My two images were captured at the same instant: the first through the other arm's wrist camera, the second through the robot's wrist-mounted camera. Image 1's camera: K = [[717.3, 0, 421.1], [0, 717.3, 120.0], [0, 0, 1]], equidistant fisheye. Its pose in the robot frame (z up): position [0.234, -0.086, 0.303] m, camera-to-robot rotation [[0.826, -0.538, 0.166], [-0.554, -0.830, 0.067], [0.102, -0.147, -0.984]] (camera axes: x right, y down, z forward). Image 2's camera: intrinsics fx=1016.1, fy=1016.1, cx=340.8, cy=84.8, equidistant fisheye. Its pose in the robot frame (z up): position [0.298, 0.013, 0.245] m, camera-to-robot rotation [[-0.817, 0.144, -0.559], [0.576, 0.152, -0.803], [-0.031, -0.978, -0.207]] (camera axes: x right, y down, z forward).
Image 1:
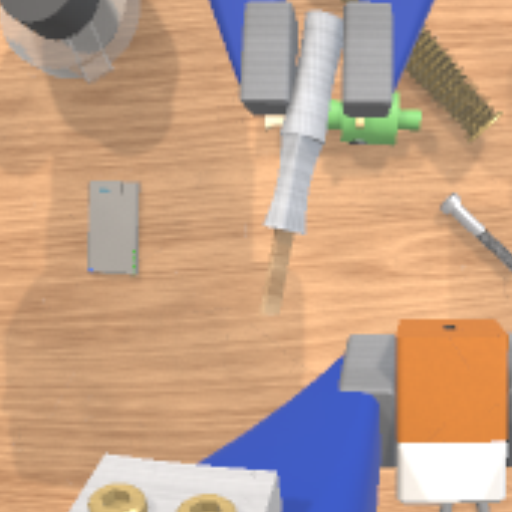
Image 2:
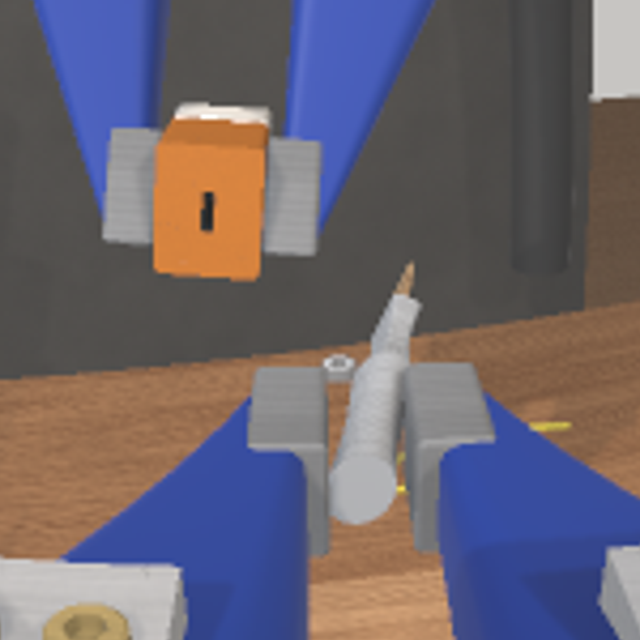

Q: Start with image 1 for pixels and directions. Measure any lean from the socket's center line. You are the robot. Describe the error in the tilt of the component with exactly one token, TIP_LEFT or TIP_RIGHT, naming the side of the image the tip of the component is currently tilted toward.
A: TIP_LEFT
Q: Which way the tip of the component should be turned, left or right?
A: It should be turned to the right.
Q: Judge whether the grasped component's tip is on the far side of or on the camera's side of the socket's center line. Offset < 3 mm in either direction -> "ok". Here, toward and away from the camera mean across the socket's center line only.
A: Far side
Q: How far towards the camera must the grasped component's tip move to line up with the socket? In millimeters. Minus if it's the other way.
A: 10.3
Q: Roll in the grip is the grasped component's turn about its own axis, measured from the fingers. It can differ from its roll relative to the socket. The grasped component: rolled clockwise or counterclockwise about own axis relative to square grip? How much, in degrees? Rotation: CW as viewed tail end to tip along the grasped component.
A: Can't tell exactly from this view: somewhere between 28 deg clockwise and 1 deg counterclockwise. A closer look or another angle would help.
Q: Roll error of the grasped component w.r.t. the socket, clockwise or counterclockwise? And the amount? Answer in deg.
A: Hard to tell from this view: probably between 41 deg clockwise and 12 deg clockwise. A closer look or another angle would help.
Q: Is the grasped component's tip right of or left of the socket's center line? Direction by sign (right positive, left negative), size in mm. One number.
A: -27.2
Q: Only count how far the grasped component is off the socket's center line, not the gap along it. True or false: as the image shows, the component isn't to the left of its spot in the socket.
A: False
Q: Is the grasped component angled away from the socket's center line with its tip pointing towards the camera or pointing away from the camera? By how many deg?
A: 3 deg towards
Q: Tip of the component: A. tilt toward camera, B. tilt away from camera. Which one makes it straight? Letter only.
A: B
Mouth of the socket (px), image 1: [449, 327]
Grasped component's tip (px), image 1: [269, 314]
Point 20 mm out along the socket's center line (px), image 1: [449, 190]
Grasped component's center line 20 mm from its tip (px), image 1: [292, 191]
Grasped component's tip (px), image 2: [405, 278]
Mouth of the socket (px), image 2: [207, 212]
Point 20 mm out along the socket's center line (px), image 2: [190, 267]
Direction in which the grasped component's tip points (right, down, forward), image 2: [0.15, -0.25, 0.96]
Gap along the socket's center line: 0.5 mm
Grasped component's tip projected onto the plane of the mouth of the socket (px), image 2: [404, 276]
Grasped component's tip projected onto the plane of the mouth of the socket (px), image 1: [269, 317]
